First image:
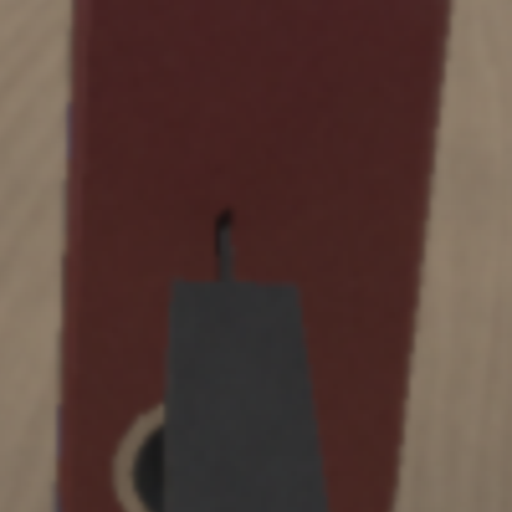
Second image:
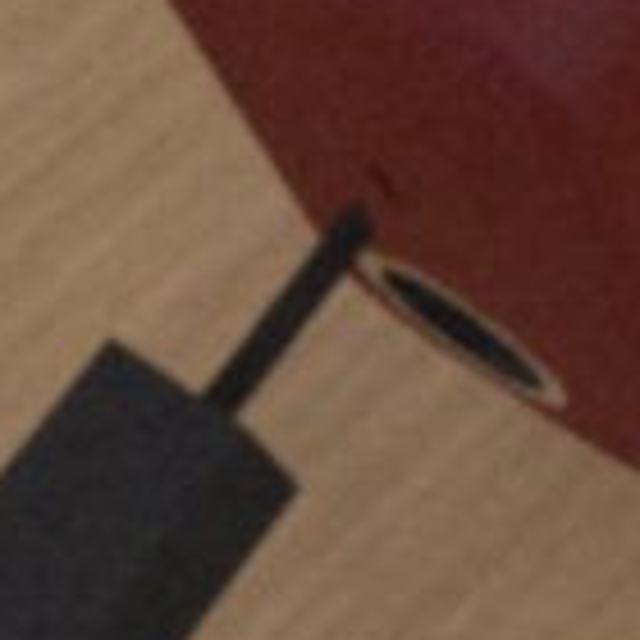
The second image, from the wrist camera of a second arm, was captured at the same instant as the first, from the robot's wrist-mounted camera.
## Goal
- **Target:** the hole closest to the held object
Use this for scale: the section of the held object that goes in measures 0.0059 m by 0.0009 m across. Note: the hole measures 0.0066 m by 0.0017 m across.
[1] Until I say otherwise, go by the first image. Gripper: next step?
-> It's lined up and straight, so push it straight in.
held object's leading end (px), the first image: (223, 249)
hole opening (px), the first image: (223, 235)
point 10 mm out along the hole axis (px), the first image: (226, 291)
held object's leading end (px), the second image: (362, 213)
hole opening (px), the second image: (384, 185)
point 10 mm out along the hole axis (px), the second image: (292, 305)
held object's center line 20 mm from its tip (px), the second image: (172, 460)
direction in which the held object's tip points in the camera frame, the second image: [0.55, -0.76, 0.33]
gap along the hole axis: 0.0024 m
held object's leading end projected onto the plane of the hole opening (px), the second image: (384, 185)
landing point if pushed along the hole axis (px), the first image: (222, 236)

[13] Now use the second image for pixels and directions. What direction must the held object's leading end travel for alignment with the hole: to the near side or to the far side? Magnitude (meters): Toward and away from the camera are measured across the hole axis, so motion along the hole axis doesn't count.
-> 0.0001 m to the near side

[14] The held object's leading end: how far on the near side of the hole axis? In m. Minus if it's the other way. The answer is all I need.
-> -0.0001
